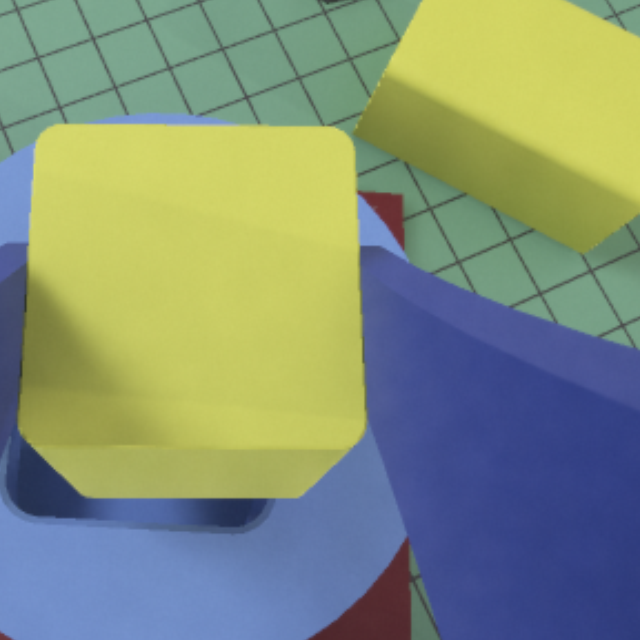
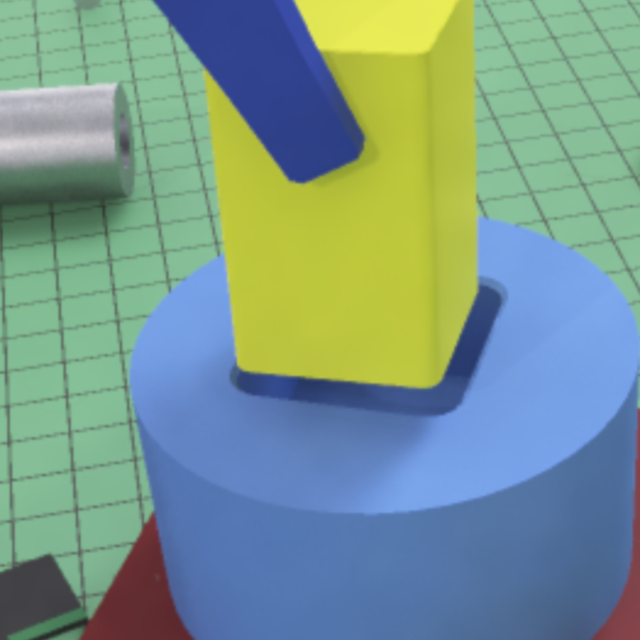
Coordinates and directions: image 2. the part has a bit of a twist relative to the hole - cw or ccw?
ccw

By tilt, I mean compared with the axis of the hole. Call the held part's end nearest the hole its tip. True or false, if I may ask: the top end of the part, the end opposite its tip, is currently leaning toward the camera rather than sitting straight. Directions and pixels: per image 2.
False

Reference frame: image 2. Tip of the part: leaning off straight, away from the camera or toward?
Toward

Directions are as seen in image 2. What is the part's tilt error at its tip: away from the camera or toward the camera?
The tip is off by 4° toward the camera.

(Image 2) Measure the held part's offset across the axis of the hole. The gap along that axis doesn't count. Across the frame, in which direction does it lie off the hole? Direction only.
left

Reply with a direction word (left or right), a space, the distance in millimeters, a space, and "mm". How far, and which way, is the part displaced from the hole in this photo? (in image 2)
left 2.0 mm

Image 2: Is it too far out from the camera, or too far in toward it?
Too far in toward the camera, 7.7 mm.

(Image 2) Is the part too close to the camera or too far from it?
Too close
